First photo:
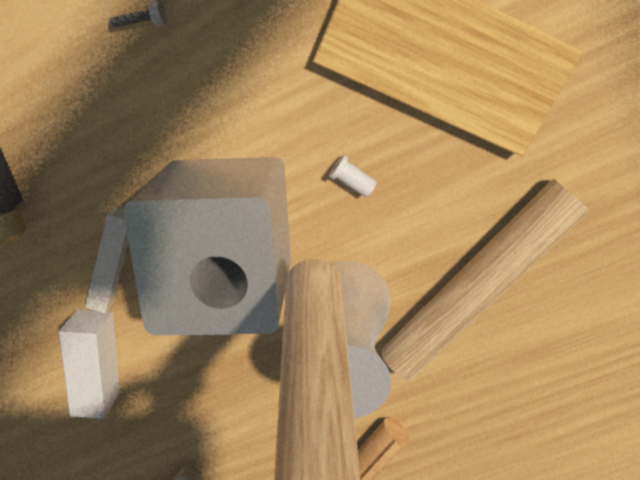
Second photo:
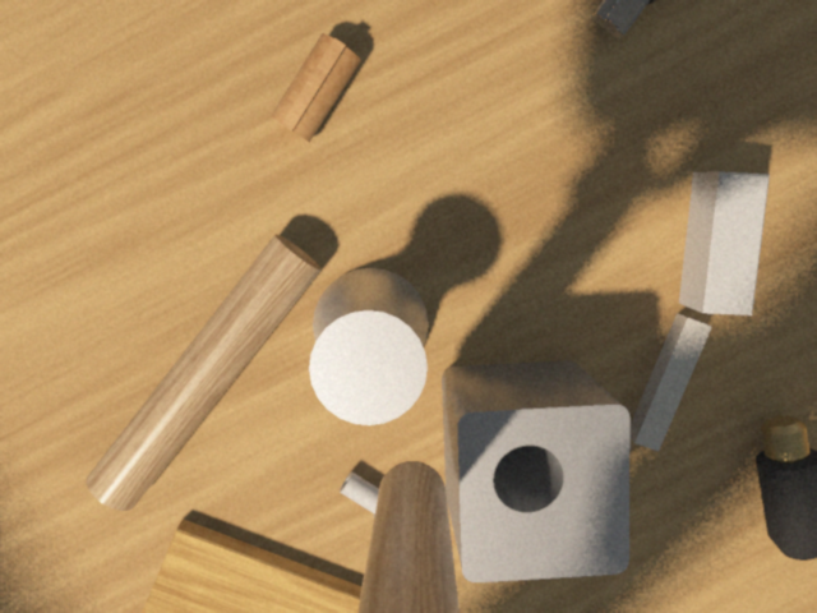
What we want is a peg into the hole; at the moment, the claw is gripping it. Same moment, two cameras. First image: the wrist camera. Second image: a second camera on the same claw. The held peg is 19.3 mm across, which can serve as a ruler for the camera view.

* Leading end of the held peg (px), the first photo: (313, 282)
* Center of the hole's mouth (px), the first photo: (218, 283)
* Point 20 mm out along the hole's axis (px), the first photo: (206, 310)
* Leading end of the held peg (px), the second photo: (412, 493)
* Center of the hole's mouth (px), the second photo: (528, 479)
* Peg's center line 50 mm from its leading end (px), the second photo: (410, 564)
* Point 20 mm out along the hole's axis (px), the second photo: (543, 508)
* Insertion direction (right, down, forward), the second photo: [-0.04, -0.16, 0.99]
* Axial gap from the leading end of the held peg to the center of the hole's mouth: 3 mm
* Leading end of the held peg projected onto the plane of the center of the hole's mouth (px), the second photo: (412, 489)
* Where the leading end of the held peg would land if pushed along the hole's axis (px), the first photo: (314, 278)

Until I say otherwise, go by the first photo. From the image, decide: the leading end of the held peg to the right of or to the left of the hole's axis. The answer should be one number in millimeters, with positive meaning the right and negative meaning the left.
32

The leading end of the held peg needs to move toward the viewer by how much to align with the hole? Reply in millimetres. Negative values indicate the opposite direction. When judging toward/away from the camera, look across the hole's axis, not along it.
-12

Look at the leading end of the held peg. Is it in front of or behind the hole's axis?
In front

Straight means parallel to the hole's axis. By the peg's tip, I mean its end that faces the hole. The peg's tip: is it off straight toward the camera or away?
Toward, by 5°.

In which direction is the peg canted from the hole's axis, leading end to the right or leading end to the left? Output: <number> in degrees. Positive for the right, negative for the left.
-5

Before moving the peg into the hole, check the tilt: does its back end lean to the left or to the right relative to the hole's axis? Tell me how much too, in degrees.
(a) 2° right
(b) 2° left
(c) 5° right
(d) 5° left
c

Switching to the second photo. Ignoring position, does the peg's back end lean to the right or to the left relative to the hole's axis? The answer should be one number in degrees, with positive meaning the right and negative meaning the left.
-1
